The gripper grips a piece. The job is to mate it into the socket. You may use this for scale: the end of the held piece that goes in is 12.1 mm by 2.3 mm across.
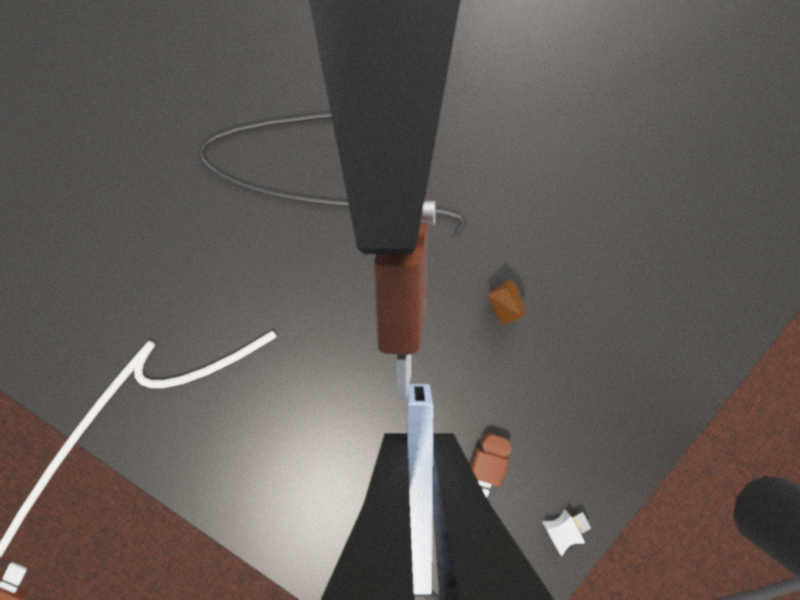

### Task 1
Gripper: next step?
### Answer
Tilt the piece's tail end 19° away from the camera, pivoting on its tip. Turn it 7° counterclockwise, as seen from its tail end. Shift the piece 4.0 mm right. Then push it straight in.

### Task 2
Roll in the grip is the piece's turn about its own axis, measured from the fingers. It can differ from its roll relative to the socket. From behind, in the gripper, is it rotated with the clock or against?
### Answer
with

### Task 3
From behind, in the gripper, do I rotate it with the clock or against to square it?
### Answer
against
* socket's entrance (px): [419, 393]
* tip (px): [404, 386]
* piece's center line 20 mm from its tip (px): [403, 323]
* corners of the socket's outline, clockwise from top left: [413, 385], [423, 385], [425, 401], [414, 401]
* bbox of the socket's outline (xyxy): [413, 385, 425, 401]
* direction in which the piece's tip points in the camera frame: [0.02, 0.88, 0.48]
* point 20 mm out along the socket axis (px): [419, 321]
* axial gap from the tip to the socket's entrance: 2.1 mm
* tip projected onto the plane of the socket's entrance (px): [404, 393]
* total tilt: 19°
